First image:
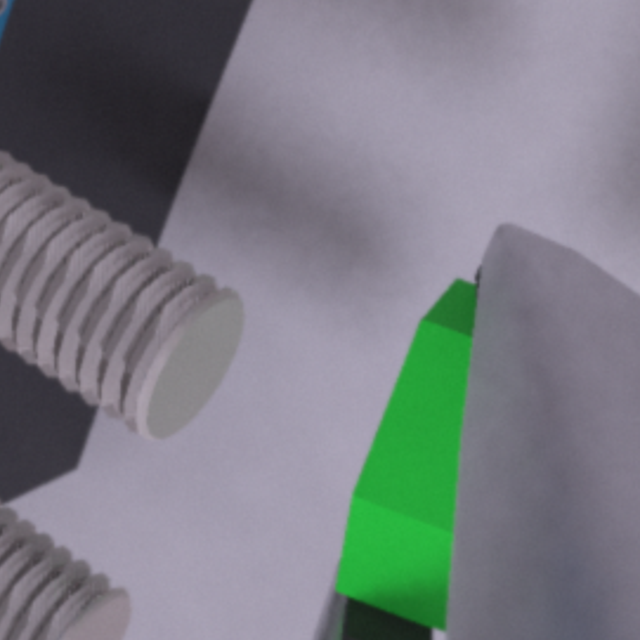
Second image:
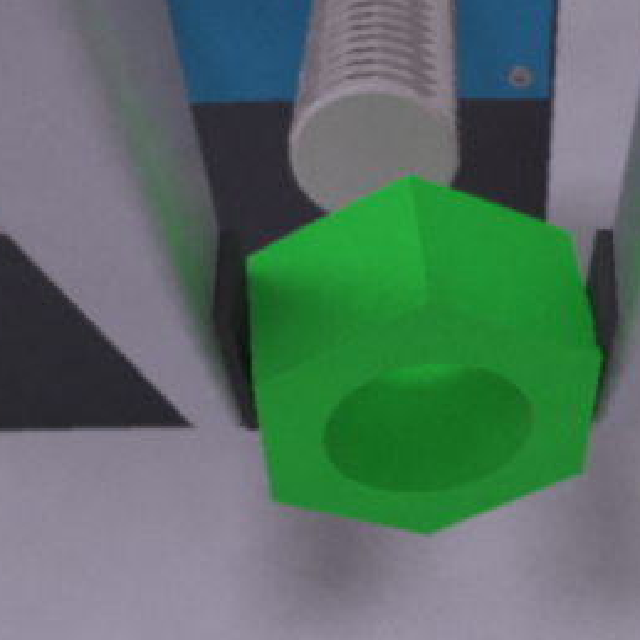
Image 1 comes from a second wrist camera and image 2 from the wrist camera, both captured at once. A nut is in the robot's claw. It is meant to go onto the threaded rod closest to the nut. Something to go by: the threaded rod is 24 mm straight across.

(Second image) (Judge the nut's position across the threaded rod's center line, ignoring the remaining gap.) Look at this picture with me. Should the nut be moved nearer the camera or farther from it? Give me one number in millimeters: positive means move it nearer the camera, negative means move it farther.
+4.0 mm
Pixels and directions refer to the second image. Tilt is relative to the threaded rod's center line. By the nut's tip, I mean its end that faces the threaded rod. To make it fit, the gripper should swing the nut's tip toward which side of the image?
Right
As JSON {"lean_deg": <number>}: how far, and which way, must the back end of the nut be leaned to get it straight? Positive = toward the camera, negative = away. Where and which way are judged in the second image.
{"lean_deg": 9.0}
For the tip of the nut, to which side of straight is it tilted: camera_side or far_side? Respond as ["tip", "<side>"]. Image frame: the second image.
["tip", "camera_side"]
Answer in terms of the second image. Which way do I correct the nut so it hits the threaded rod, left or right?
left
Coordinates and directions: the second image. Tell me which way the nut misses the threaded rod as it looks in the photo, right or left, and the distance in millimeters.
Right, 5.6 millimeters
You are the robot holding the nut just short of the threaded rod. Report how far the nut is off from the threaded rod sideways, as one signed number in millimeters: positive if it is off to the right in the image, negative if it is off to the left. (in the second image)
+5.6 mm
